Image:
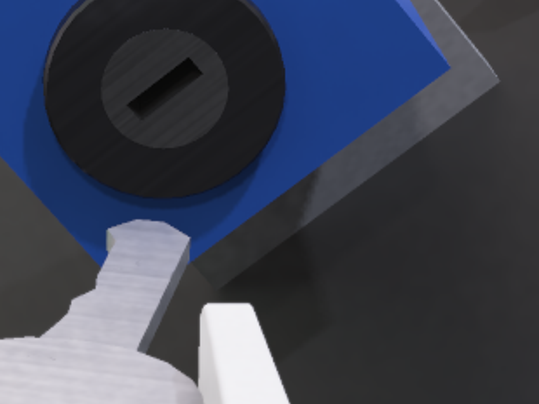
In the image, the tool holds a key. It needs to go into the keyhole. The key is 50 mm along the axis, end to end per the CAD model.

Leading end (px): (150, 231)
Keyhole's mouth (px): (164, 89)
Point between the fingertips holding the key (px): (43, 388)
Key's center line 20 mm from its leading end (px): (101, 320)
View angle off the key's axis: 24°
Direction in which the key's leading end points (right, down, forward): [0.25, -0.21, 0.94]
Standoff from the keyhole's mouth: 40.7 mm
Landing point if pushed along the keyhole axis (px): (130, 74)
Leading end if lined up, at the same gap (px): (192, 249)
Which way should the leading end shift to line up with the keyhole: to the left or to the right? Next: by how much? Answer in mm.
Right, 3.6 mm
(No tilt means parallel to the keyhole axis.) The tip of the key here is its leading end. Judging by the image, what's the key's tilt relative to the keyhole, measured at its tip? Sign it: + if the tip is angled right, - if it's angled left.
14°
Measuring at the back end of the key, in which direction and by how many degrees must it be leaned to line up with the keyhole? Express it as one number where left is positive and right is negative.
-14°
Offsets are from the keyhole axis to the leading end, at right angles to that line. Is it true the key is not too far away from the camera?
Yes
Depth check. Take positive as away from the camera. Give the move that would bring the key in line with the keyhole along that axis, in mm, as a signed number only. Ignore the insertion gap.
+2.4
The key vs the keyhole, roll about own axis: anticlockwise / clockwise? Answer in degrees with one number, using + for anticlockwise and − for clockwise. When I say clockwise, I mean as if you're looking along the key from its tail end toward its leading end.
-40
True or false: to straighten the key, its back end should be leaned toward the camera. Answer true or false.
false
